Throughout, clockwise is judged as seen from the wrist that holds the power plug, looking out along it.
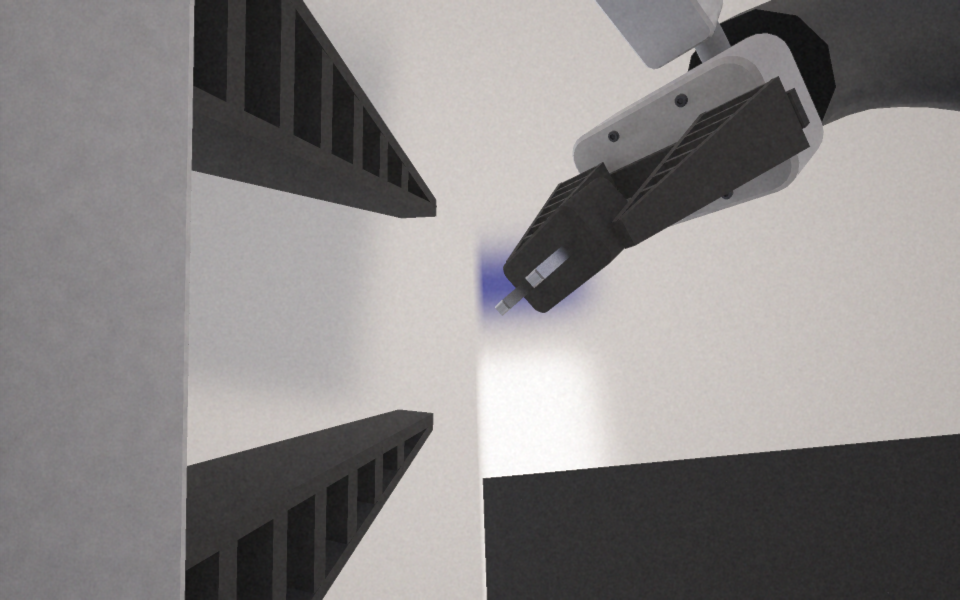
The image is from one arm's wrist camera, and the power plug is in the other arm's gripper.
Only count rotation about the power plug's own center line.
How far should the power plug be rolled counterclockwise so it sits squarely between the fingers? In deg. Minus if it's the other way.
17.1
